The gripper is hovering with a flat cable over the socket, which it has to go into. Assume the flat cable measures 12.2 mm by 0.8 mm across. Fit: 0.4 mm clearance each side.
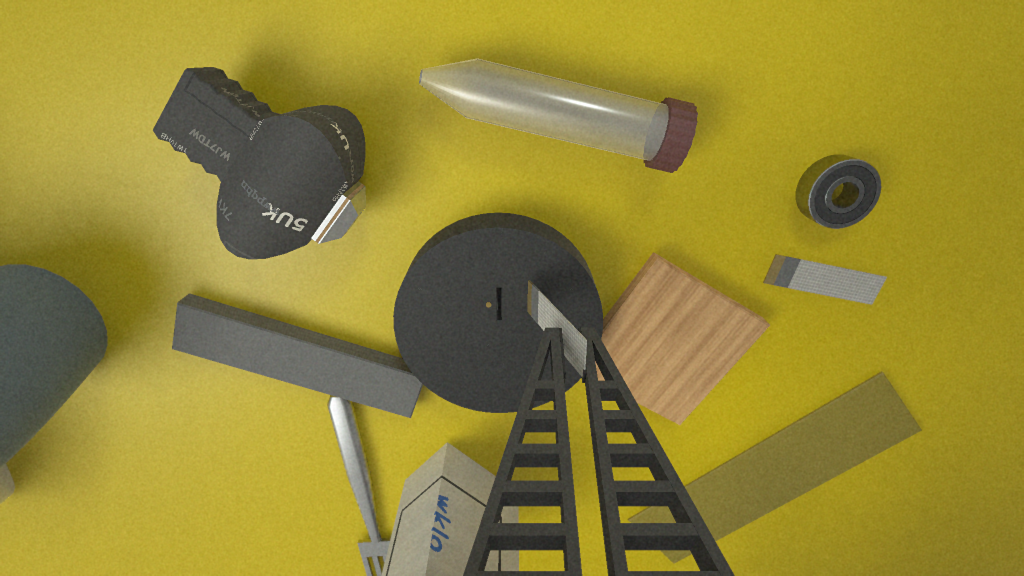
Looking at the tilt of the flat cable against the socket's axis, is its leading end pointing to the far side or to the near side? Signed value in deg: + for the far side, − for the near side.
1
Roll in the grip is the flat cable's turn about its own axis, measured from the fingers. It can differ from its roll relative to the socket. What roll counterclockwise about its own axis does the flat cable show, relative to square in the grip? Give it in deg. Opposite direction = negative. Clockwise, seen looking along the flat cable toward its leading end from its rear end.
0
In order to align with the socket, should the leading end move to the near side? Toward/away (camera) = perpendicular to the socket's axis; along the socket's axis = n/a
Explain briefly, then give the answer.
Leading end at [528, 296], socket at [499, 304]
Gap along the axis ≈ 2.9 mm
Pushed straight in, it lands at [528, 292]
Its miss has a component of 11.5 px to the near side
Scale that way ≈ 2.51 px/mm
Offset = 11.5 / 2.51 = 4.6 mm
Answer: No
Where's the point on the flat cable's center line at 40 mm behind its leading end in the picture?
[576, 349]
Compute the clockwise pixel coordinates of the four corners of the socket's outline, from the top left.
[496, 288], [501, 288], [501, 320], [497, 320]
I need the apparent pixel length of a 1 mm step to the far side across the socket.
2.5
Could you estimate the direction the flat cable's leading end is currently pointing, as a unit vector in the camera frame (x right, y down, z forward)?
[-0.31, -0.37, 0.88]
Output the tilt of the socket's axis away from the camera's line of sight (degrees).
26°
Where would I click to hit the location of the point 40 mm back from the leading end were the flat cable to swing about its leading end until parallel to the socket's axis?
[532, 356]
